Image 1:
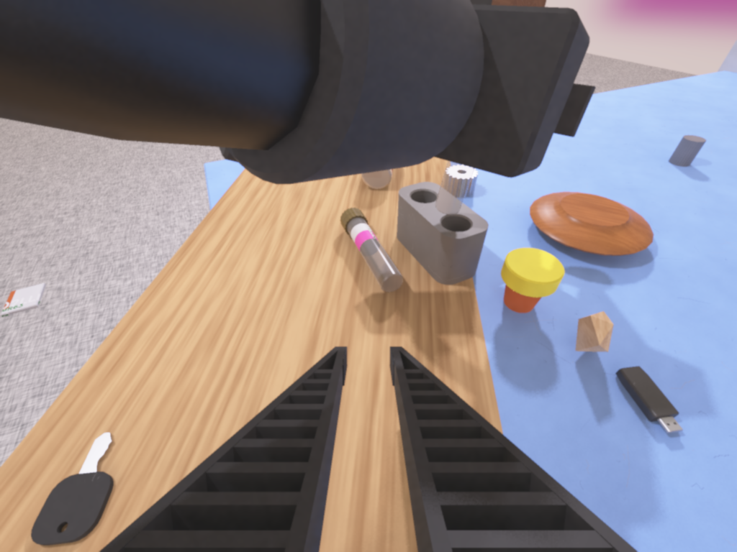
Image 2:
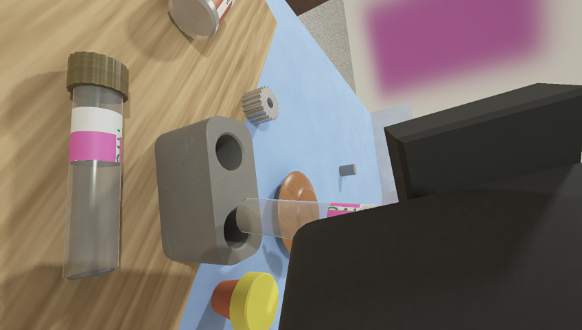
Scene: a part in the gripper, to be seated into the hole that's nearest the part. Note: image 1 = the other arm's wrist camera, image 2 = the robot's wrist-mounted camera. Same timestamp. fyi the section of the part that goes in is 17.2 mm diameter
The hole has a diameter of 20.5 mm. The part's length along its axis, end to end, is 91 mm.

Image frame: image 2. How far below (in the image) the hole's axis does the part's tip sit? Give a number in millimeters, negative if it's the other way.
-6.8

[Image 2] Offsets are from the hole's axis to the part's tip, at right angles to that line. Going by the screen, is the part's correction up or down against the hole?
The correction is down on the screen.

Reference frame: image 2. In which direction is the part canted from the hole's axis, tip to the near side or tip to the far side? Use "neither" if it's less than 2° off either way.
near side

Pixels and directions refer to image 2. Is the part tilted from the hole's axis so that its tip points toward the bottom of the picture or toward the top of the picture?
up

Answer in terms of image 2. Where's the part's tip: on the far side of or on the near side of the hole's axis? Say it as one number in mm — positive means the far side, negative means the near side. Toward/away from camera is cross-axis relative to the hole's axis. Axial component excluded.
-5.2

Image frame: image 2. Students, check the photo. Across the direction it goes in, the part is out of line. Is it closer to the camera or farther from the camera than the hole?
Closer
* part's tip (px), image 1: [447, 207]
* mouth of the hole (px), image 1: [456, 222]
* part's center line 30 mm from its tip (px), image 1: [460, 168]
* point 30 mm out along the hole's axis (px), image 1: [463, 183]
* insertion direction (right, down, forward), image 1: [0.02, 0.73, 0.68]
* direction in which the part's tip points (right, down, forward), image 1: [-0.09, 0.67, 0.74]
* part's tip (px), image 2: [245, 215]
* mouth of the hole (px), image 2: [239, 228]
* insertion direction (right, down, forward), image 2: [-0.87, 0.14, 0.47]
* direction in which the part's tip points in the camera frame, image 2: [-0.91, 0.01, 0.42]
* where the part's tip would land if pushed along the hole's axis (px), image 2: [232, 215]
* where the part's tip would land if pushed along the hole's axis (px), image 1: [445, 218]
